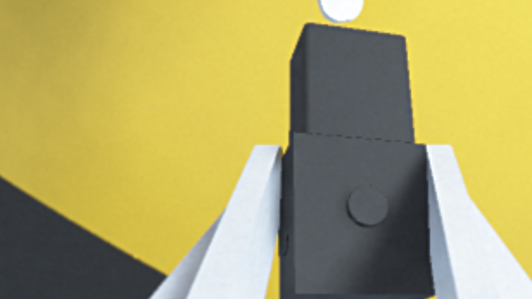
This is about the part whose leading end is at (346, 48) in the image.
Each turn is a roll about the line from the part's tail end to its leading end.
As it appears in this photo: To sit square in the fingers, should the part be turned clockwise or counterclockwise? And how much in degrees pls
counterclockwise, 18 deg
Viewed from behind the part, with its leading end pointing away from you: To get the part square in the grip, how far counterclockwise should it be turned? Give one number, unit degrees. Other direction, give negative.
18
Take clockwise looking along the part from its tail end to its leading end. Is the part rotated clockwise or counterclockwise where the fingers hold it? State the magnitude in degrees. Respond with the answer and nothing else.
clockwise, 18 deg
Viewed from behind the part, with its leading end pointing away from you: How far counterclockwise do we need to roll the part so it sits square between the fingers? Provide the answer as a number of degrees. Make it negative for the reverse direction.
18
